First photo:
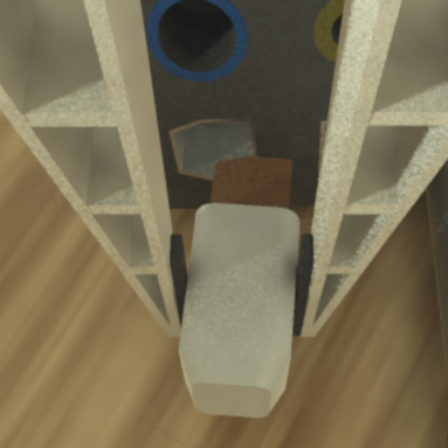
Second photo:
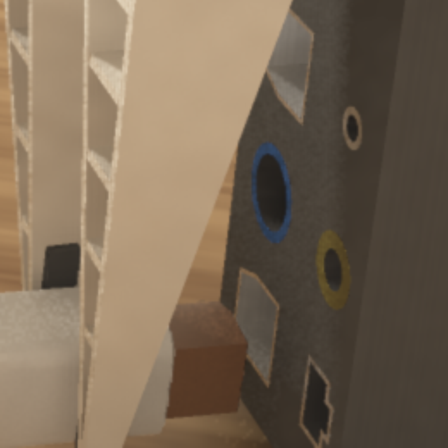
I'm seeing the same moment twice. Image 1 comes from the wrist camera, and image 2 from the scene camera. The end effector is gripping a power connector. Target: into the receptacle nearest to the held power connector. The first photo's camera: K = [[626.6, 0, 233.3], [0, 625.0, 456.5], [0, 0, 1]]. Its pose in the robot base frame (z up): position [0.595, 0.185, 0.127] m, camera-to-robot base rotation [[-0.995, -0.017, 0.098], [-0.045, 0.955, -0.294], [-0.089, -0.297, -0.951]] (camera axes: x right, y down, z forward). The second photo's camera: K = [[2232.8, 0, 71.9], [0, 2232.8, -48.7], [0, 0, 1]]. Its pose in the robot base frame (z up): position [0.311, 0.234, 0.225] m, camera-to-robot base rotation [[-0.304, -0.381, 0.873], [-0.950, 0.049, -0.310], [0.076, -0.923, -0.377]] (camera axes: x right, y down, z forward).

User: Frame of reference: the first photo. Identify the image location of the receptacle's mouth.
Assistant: [214, 151]

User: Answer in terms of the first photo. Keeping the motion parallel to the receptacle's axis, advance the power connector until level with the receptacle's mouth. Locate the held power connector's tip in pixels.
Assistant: [254, 150]

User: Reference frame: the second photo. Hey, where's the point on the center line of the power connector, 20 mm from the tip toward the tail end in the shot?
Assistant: [115, 360]

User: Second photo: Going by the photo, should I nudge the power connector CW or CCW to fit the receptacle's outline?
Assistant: Nudge it 5° CCW.

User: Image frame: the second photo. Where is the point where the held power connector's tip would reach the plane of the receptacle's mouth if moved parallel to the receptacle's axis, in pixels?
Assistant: [273, 346]

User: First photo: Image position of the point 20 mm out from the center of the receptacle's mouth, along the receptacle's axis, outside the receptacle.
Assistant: [209, 234]

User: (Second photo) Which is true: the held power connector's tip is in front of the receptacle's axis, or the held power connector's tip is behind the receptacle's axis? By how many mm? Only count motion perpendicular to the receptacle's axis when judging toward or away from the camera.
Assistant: 7 mm in front

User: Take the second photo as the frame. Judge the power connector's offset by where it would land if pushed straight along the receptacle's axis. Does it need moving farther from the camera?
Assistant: Yes.

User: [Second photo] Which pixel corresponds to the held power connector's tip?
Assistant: [229, 351]

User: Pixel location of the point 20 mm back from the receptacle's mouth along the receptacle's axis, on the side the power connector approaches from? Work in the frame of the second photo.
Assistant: [146, 332]

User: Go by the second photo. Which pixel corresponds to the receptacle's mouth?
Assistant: [255, 320]

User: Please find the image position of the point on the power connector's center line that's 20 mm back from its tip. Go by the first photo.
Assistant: [244, 268]

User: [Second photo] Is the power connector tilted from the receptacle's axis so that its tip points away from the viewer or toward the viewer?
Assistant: toward

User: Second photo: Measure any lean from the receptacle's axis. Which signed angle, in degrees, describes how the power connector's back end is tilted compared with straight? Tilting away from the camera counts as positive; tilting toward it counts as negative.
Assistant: +2°

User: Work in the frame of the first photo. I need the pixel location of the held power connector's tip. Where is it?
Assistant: [252, 182]

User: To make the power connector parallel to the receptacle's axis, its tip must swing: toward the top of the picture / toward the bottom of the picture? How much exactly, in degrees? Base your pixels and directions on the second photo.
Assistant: 1° up

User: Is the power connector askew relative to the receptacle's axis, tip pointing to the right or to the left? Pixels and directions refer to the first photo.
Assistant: right
